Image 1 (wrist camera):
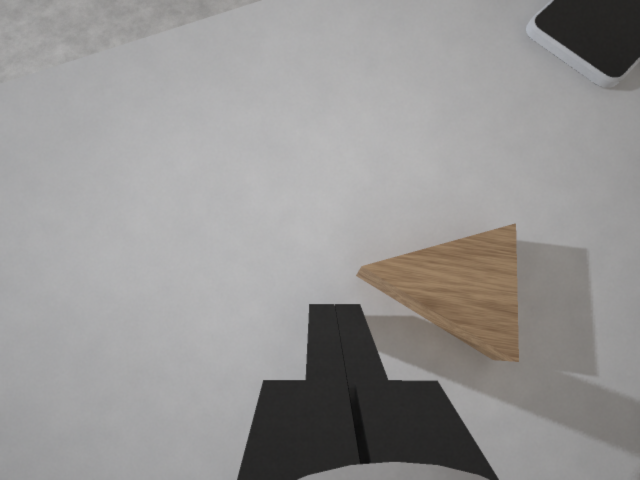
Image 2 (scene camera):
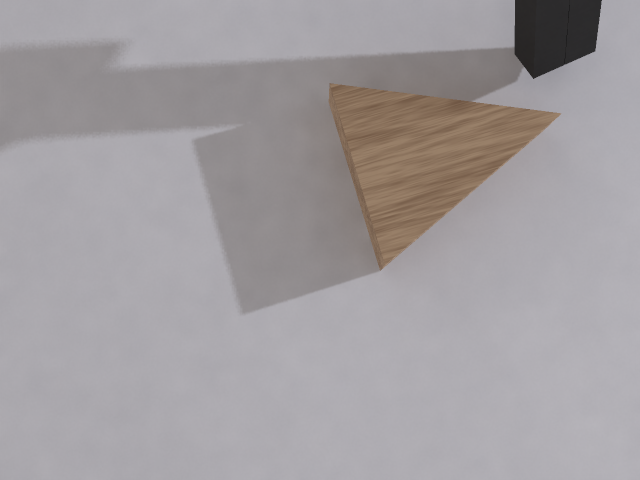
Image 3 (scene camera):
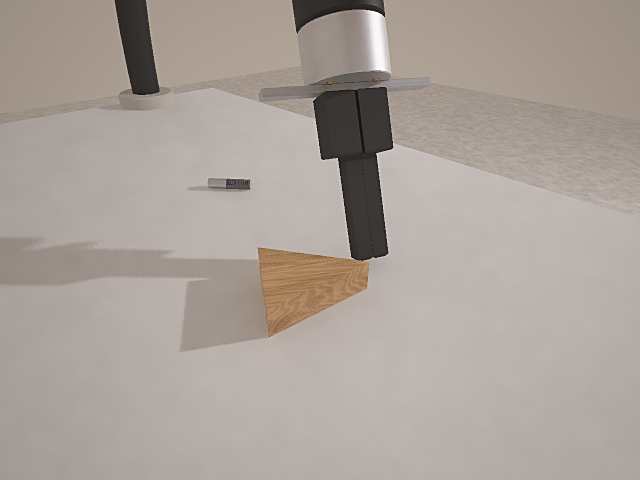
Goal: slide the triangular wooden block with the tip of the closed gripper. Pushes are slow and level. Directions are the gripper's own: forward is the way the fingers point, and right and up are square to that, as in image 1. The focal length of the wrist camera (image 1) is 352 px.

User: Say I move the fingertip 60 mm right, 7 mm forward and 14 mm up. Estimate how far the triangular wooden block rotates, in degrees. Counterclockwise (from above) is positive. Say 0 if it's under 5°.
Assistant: -15

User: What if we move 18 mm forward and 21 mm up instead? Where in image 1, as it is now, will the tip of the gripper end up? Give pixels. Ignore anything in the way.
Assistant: [333, 264]
